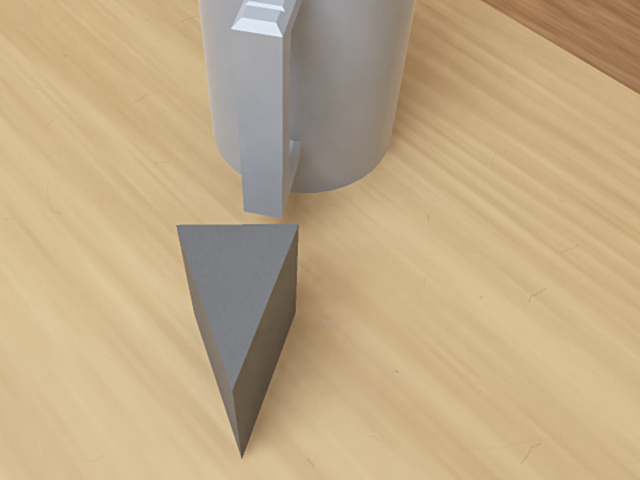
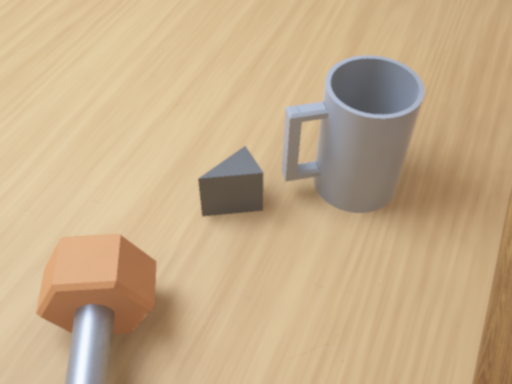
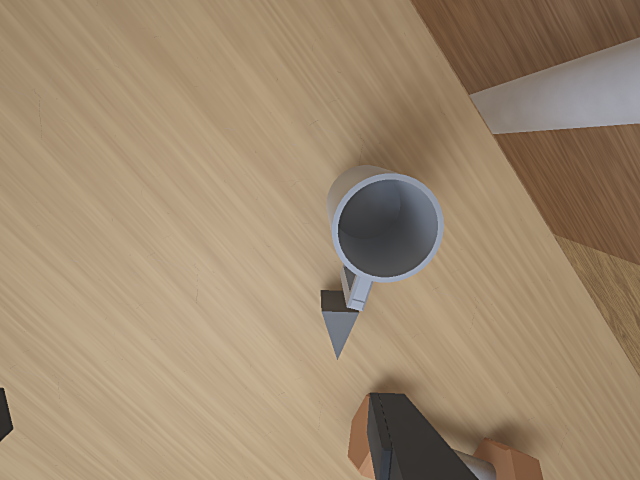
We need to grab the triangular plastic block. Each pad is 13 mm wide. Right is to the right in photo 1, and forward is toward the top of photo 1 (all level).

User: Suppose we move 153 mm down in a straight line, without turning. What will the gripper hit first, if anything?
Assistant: The mug
